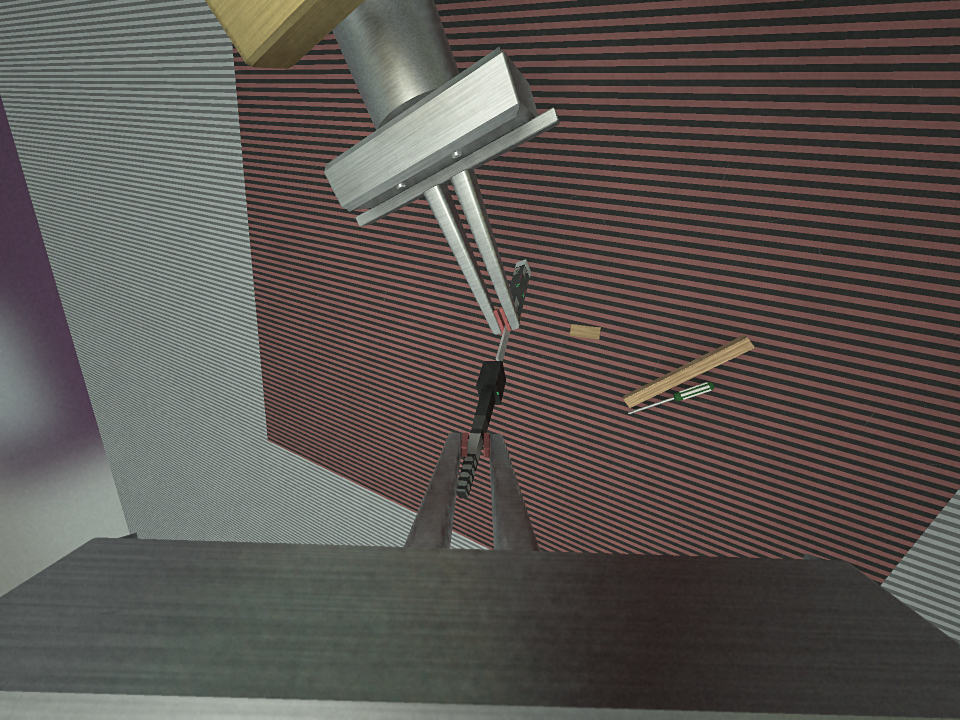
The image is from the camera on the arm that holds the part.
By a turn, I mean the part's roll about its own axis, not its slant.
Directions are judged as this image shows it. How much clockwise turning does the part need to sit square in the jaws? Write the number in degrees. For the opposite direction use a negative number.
13
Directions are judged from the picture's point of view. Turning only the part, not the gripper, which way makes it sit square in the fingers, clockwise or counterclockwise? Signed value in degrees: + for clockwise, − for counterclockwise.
13
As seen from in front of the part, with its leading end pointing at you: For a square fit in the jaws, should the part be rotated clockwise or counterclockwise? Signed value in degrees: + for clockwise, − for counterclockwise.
-13
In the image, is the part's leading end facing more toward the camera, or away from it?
Away
